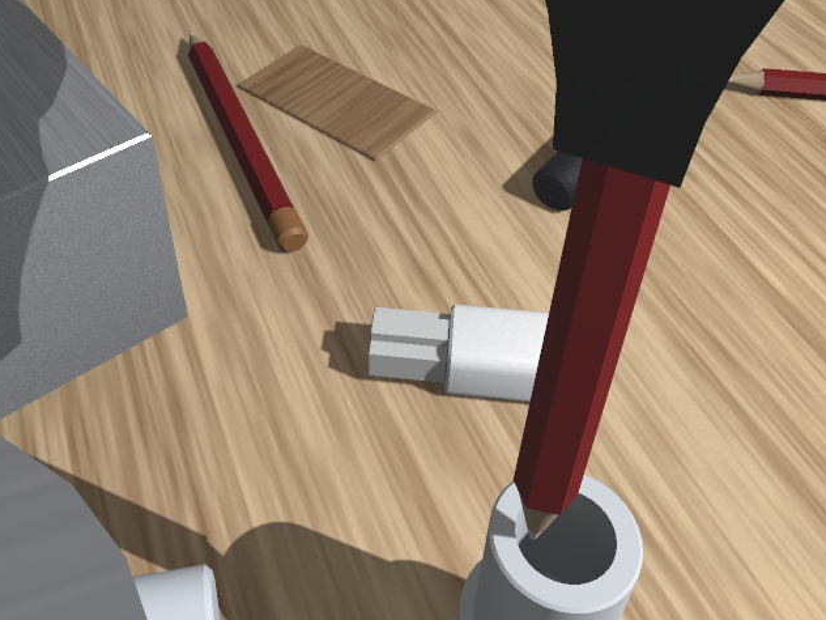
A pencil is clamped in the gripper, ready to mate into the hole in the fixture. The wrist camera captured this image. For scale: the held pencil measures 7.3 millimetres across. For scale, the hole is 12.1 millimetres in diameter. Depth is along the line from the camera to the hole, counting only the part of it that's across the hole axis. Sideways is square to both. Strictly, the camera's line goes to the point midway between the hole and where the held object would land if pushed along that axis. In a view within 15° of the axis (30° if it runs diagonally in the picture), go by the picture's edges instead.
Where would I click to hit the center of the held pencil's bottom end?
[532, 536]

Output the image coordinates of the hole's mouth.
[565, 534]

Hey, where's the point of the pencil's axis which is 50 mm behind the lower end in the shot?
[611, 229]

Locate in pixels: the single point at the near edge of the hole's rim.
[553, 580]

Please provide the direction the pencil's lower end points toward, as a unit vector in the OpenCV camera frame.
[-0.02, 0.77, 0.64]

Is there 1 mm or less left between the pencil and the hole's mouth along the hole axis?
Yes

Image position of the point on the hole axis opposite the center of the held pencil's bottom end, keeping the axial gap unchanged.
[565, 534]

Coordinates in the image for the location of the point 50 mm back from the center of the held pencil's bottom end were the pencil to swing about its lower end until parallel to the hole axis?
[605, 246]

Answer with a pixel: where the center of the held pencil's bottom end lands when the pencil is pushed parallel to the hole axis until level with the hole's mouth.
[532, 537]

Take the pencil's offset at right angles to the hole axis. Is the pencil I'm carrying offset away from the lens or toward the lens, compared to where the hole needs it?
It's offset toward the lens.

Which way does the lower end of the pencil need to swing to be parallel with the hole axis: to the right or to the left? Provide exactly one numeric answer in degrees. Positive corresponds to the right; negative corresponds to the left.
0

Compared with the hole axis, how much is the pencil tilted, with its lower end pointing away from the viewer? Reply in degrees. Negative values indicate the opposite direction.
-3
